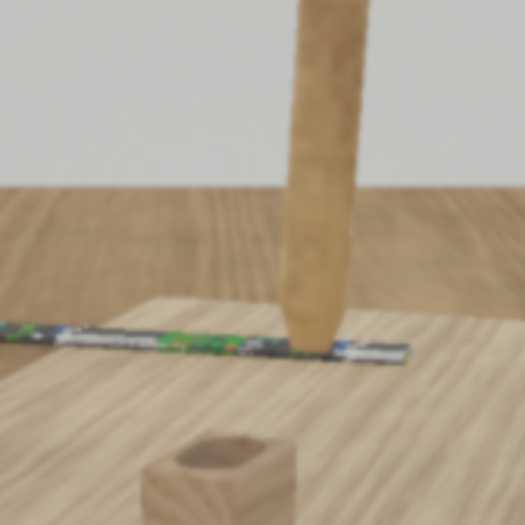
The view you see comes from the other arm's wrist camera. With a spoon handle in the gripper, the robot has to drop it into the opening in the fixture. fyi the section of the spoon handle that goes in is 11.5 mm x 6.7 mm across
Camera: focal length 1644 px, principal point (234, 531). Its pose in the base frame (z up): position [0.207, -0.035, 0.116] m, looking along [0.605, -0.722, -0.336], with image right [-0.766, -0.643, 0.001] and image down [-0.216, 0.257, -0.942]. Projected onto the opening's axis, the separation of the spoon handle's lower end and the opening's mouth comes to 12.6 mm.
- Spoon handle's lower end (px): (309, 345)
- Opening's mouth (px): (220, 452)
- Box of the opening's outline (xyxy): [173, 436, 266, 470]
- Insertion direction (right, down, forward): [0.00, 0.94, 0.34]
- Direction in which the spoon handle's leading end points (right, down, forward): [-0.06, 0.95, 0.30]
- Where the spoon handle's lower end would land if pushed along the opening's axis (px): (307, 459)
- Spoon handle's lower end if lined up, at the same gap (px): (220, 340)
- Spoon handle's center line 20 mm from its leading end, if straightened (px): (312, 152)
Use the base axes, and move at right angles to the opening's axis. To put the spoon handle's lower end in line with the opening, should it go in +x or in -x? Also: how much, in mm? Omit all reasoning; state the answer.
+x, 9 mm
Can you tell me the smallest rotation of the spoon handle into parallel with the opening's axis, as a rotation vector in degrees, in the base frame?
[-4, 1, 0]
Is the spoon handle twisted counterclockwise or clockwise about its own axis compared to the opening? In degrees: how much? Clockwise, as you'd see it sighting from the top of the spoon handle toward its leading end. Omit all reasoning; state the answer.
Counterclockwise, 28 degrees
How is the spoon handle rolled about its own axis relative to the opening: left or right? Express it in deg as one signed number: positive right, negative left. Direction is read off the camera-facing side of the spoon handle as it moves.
28
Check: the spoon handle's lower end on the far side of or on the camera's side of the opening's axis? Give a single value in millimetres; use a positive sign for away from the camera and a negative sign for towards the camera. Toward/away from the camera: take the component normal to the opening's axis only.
-2
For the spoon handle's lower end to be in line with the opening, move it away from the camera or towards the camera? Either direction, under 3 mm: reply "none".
none
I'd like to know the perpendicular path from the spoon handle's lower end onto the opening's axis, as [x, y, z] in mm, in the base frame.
[8.7, 4.3, 0.0]
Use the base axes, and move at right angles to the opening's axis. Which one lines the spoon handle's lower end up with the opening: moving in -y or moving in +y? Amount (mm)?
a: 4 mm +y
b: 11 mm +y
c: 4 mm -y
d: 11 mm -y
a
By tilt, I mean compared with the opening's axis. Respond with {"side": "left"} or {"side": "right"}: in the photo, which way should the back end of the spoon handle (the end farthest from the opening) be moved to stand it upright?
{"side": "left"}
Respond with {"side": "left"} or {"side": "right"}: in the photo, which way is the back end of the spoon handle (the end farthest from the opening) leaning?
{"side": "right"}
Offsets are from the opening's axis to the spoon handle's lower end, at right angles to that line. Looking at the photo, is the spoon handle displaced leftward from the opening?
No
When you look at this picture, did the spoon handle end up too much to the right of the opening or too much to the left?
right
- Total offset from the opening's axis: 10 mm
